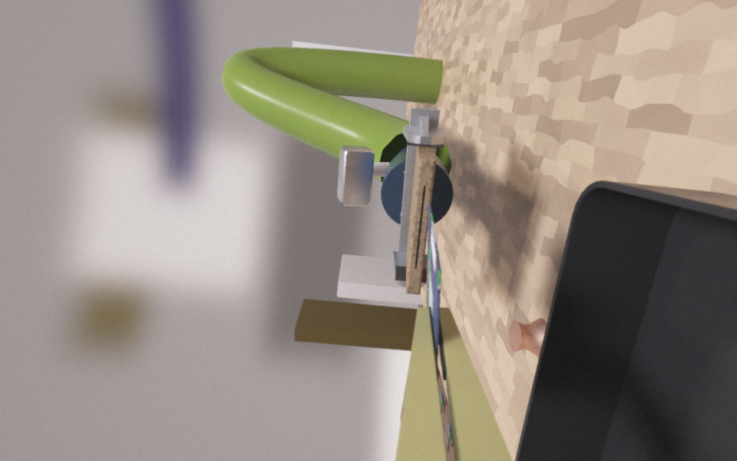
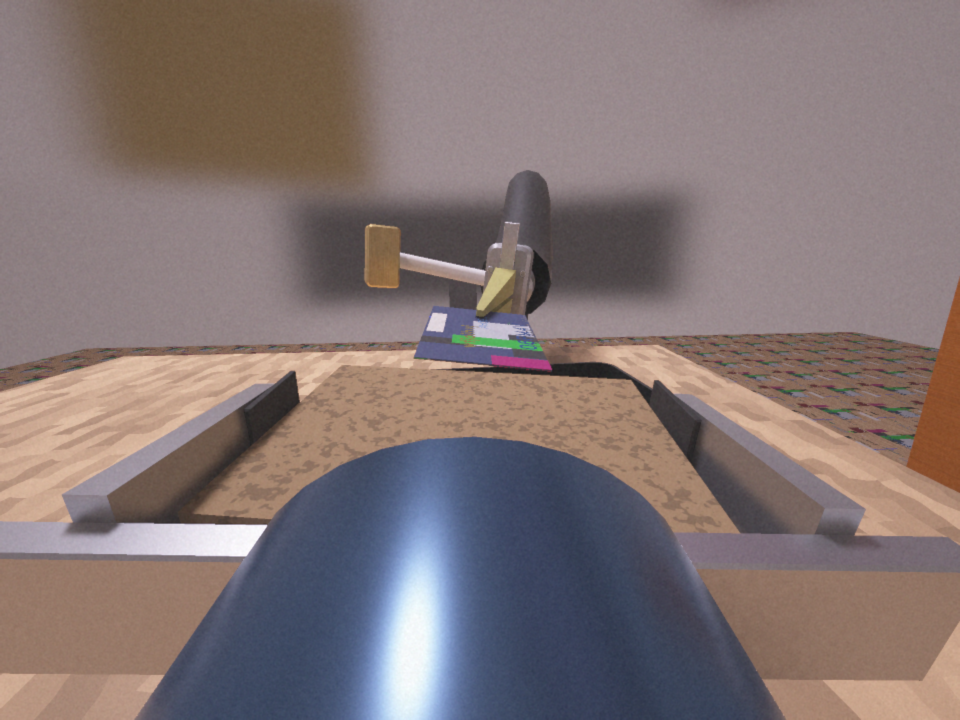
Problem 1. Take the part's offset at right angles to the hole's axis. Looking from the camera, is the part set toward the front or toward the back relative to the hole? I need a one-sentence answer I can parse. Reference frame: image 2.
It is set toward the back.

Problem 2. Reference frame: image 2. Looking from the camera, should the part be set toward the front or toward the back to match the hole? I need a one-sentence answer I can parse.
It should be set toward the front.

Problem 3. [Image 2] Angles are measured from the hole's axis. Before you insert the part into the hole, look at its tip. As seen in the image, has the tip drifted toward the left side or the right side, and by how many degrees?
The right side, 5 degrees

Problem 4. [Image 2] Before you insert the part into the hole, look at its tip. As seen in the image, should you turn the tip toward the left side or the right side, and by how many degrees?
The left side, 5 degrees

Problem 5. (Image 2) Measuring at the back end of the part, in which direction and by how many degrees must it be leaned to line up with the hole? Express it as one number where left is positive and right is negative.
-5°
